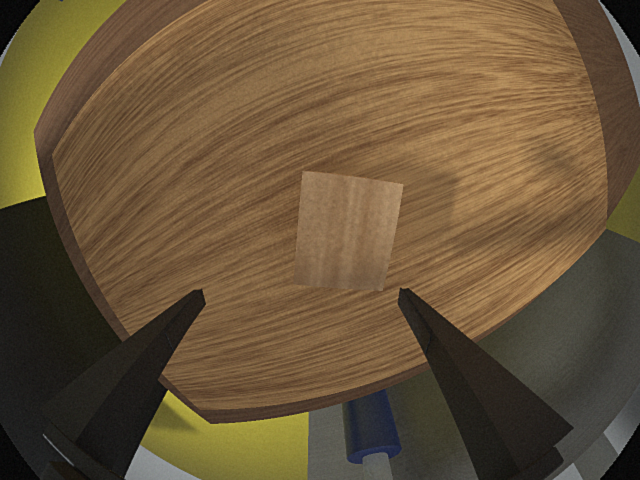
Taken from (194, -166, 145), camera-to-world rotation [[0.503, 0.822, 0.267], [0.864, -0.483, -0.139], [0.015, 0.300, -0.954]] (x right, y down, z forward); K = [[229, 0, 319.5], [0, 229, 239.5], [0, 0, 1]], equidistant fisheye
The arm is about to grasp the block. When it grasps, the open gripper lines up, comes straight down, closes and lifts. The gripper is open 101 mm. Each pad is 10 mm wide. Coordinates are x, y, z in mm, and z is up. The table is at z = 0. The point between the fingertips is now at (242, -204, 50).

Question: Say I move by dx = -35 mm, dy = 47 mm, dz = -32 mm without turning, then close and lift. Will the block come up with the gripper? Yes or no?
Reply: Yes
